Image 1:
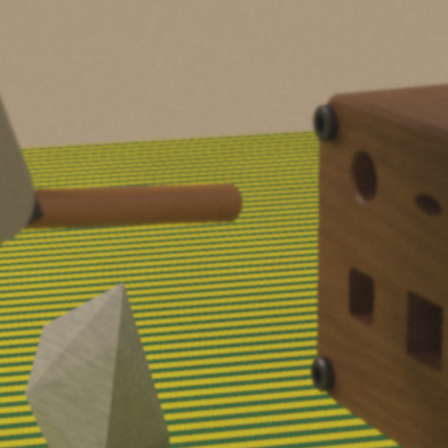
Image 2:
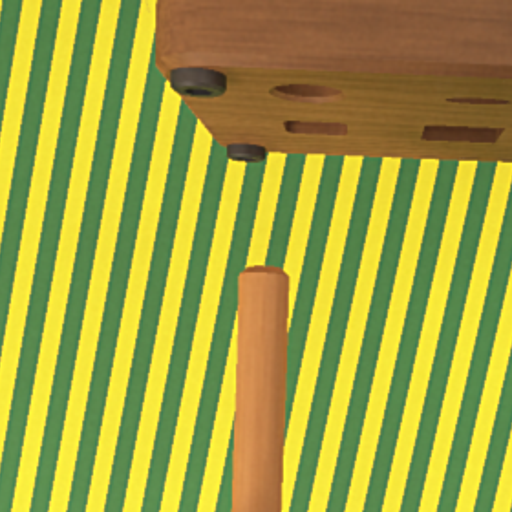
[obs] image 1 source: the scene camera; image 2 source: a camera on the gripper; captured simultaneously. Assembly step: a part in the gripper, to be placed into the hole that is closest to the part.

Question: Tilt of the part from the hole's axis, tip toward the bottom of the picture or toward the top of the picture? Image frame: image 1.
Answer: Down
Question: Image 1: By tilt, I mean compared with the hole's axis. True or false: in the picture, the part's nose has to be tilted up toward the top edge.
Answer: True
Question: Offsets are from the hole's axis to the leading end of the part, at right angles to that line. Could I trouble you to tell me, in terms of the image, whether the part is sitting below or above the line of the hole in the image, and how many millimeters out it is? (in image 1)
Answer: Below, 1.8 mm
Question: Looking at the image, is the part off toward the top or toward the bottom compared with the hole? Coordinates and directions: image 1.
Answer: It's off toward the bottom of the image.
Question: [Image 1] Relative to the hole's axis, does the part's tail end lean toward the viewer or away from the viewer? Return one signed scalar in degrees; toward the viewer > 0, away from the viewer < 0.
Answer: +1
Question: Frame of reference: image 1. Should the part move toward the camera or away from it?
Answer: toward
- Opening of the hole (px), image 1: [363, 177]
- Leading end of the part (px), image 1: [237, 202]
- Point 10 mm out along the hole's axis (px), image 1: [312, 183]
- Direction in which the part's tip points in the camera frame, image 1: [0.92, -0.05, 0.40]
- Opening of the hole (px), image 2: [307, 93]
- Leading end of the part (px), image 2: [264, 268]
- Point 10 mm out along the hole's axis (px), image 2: [305, 174]
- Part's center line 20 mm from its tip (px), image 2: [259, 417]
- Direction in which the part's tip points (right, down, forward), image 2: [0.04, -1.00, -0.04]
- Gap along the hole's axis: 22.0 mm
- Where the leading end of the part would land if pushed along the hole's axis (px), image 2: [269, 98]
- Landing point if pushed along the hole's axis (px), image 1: [348, 189]
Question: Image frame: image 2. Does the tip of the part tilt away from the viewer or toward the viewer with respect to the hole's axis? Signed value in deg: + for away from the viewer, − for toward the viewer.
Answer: +4
